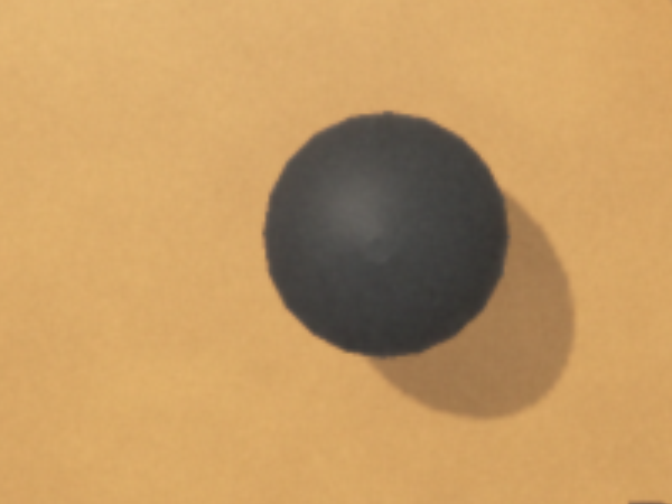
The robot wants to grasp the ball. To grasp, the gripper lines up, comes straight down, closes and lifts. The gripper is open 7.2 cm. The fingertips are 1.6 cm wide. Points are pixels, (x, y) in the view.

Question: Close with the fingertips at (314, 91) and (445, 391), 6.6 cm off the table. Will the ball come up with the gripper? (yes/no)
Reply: no
